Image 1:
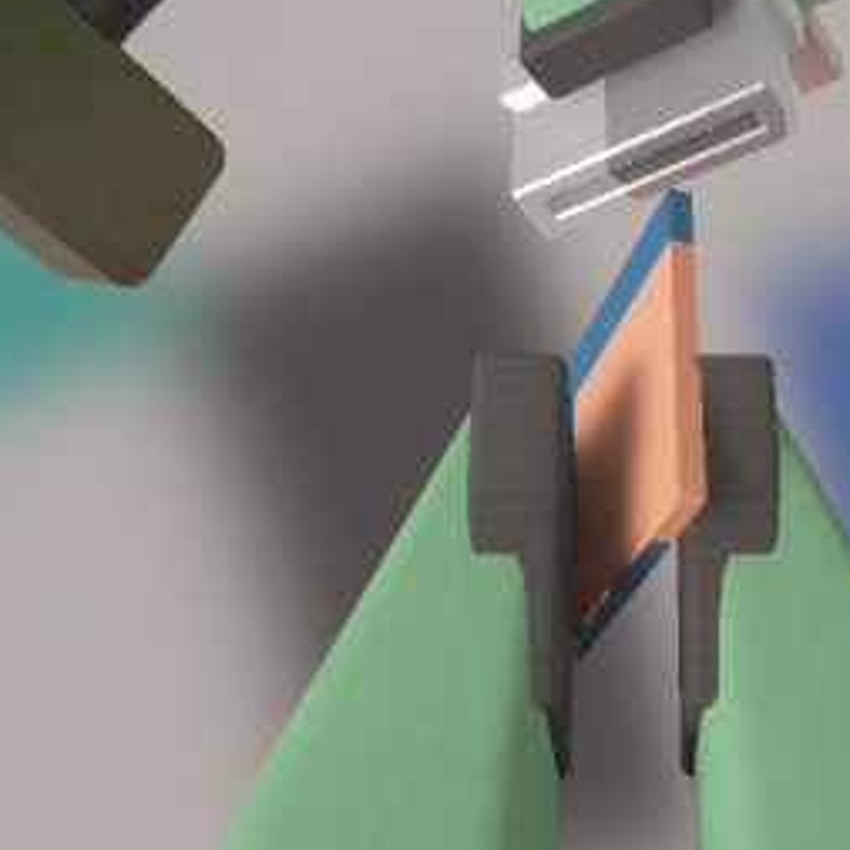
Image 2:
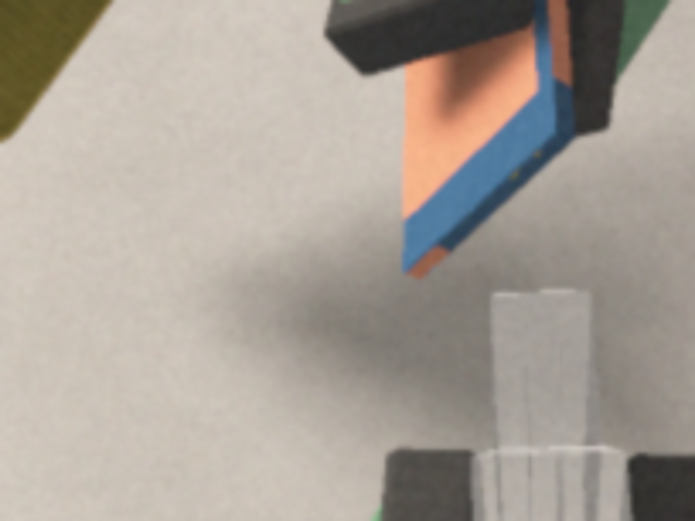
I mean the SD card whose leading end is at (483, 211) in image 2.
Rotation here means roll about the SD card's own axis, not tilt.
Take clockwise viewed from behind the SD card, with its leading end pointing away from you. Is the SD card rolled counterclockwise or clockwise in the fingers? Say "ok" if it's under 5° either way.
clockwise
